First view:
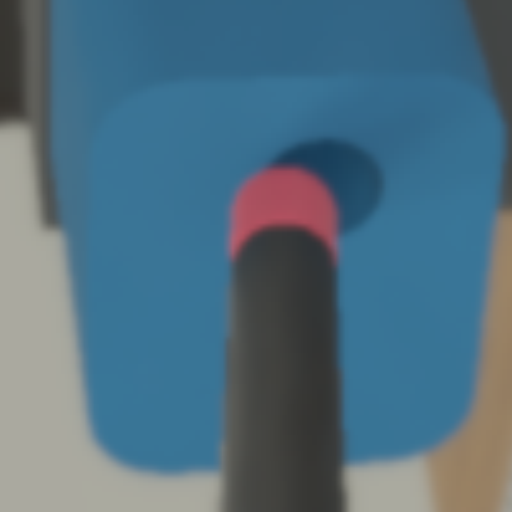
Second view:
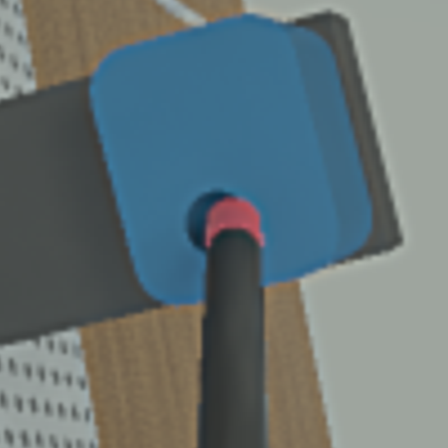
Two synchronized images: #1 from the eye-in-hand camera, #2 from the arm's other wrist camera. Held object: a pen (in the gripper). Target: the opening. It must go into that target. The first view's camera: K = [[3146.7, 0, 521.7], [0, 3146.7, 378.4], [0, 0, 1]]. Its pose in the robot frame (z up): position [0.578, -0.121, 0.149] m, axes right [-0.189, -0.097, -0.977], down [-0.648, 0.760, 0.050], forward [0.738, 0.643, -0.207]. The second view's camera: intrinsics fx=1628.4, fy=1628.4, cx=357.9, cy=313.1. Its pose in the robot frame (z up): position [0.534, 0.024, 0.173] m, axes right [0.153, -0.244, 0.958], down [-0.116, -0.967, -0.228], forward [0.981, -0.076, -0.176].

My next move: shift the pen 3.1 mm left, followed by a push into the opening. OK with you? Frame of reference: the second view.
Not yet. Swing the pen's rear end 12° left and 16° up in the image, pivoting on its leading end. Then make that move, and slide it straight in.
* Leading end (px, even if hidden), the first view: (283, 212)
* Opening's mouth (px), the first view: (320, 190)
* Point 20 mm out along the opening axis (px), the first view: (360, 360)
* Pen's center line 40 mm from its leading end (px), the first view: (283, 420)
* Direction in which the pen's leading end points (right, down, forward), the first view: [-0.07, -0.38, 0.92]
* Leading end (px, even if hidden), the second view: (234, 221)
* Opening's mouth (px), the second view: (217, 223)
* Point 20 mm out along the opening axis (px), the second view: (182, 233)
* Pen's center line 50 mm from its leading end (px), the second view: (233, 361)
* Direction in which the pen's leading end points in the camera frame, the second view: [-0.07, -0.38, 0.92]
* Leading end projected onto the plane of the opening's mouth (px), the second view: (238, 220)
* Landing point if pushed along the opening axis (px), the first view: (279, 189)

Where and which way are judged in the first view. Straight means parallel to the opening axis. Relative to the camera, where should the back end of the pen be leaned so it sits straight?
Away from the camera

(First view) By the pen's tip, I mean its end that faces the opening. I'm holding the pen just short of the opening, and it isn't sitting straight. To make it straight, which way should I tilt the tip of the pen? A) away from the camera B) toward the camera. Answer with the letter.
B

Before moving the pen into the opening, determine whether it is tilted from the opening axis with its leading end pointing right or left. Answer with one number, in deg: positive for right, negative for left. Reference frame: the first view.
4

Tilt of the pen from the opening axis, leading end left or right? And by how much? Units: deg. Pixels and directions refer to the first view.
Right, 4°

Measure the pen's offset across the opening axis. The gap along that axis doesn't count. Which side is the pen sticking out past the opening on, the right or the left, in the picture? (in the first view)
left

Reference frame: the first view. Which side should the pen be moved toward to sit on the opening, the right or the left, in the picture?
right

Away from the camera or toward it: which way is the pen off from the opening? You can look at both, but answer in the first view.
toward

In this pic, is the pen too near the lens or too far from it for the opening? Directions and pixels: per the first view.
Too near
